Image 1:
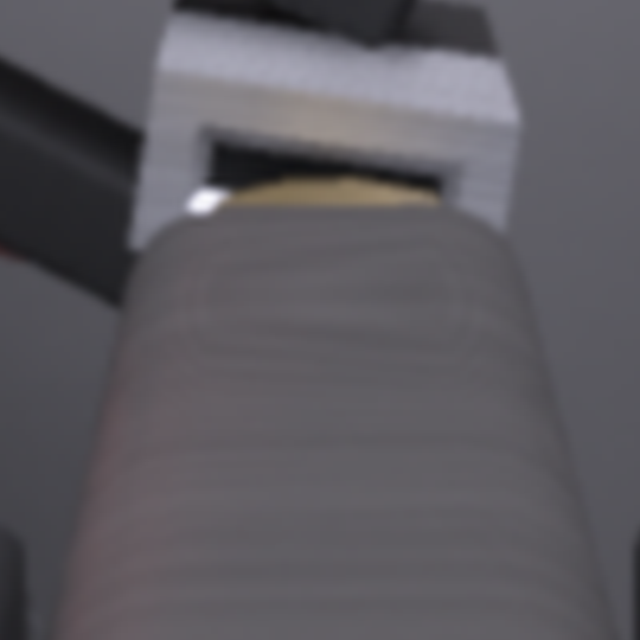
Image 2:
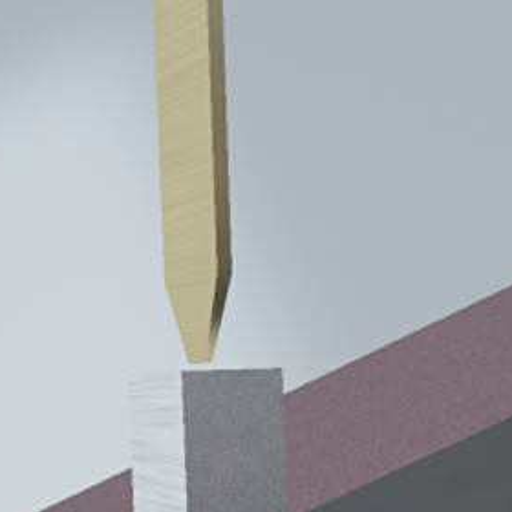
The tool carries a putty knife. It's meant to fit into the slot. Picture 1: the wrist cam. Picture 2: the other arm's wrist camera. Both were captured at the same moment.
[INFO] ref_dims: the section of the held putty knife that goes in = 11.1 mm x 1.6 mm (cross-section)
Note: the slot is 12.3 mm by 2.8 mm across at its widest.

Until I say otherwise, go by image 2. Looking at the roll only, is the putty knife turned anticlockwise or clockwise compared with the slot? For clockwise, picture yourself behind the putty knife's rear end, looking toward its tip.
anticlockwise
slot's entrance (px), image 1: (324, 186)
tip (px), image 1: (324, 188)
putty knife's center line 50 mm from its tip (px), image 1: (327, 382)
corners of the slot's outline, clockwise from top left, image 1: (211, 142), (445, 178), (437, 230), (203, 194)
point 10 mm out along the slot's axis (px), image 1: (325, 218)
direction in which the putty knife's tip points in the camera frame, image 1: [0.01, -0.23, 0.97]
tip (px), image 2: (200, 363)
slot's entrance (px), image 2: (200, 371)
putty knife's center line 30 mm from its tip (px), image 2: (187, 37)
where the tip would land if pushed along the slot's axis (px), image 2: (200, 371)
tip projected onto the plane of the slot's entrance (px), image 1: (324, 186)

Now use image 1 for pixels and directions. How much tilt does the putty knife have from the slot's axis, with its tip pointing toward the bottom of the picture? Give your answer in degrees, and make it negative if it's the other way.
0

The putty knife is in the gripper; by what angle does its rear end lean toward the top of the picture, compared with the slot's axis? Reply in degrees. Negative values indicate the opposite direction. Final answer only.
0
